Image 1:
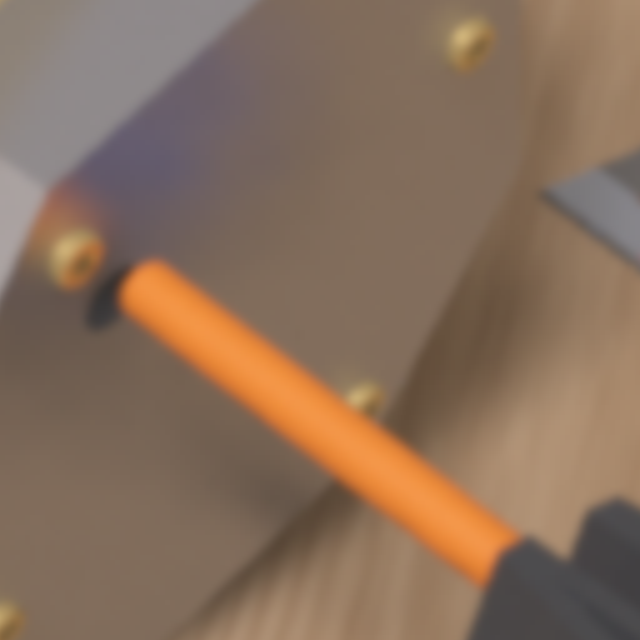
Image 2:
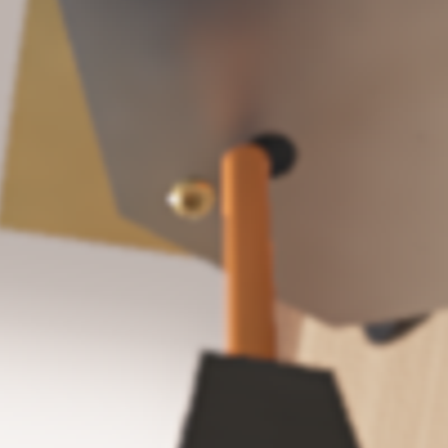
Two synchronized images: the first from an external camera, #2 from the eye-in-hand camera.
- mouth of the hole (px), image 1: (112, 298)
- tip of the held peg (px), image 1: (140, 284)
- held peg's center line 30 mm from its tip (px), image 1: (457, 528)
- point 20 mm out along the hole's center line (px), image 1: (325, 450)
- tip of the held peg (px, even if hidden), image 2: (246, 161)
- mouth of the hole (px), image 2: (270, 155)
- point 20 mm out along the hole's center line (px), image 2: (280, 265)
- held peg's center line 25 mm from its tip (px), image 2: (251, 317)
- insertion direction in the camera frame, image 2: [-0.04, -0.62, 0.78]
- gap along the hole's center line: 2.0 mm
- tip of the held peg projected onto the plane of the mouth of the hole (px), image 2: (245, 151)
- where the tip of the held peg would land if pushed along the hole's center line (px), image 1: (119, 270)
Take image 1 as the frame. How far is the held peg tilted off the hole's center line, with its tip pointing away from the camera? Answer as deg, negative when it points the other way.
2
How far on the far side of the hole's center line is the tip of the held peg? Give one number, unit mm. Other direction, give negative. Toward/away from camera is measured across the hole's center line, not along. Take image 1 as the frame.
-1.8
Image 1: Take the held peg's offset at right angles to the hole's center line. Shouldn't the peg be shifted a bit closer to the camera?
No
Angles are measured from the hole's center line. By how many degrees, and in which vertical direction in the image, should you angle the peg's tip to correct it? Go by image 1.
2° down
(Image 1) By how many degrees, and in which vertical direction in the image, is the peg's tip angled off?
2° up
